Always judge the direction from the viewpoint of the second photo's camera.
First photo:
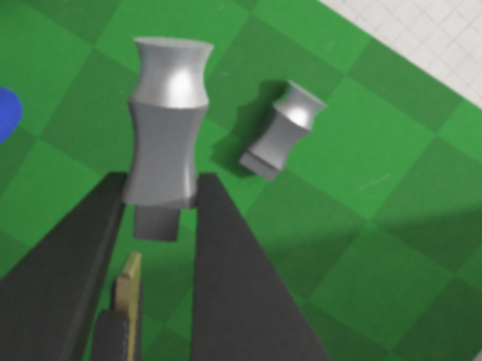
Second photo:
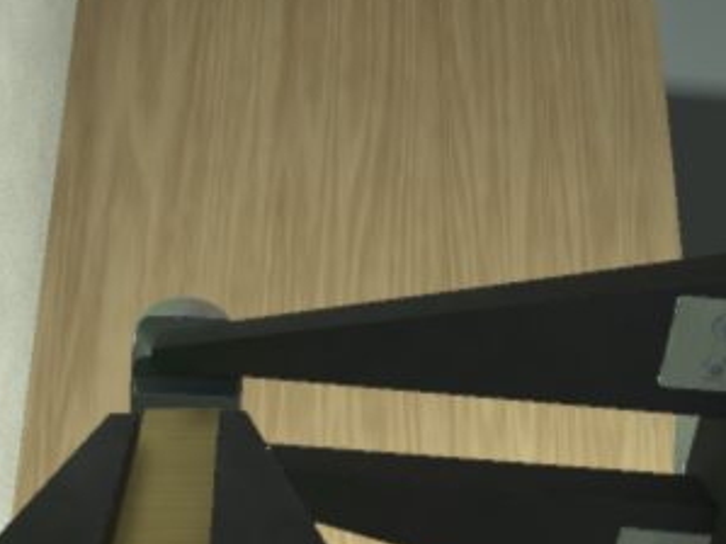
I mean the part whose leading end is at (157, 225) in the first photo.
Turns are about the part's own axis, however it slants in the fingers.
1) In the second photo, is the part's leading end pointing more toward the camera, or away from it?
Toward
